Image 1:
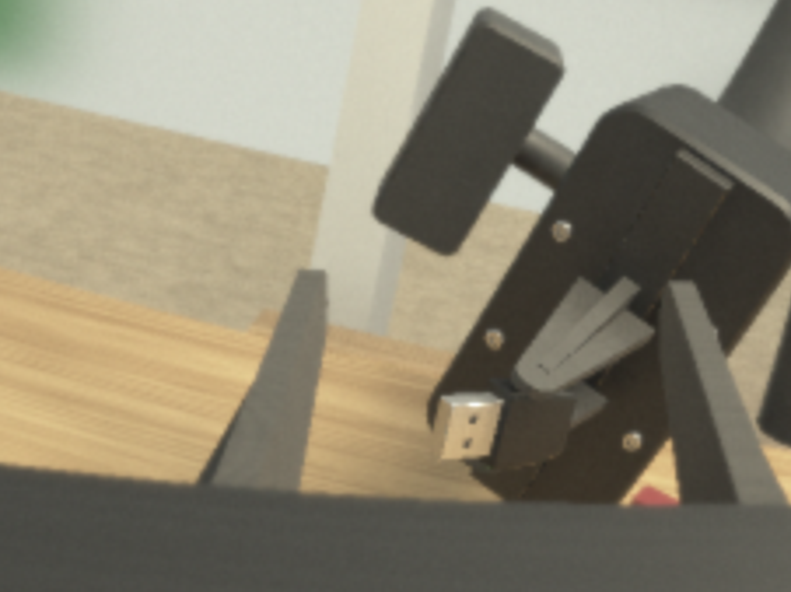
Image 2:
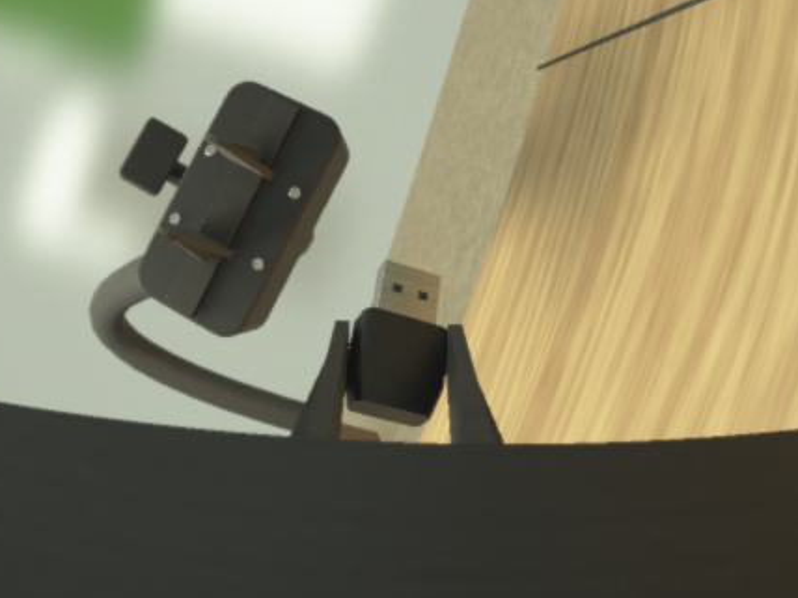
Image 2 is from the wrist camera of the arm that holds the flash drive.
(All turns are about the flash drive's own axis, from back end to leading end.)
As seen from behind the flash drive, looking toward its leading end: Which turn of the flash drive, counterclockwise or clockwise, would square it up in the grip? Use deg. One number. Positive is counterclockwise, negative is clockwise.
+18

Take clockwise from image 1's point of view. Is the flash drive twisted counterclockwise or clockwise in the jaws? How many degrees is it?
18° counterclockwise

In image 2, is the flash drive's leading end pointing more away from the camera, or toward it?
away

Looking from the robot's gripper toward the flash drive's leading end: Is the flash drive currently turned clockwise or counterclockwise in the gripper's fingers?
clockwise

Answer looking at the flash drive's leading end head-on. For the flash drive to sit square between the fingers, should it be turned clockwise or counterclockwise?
clockwise
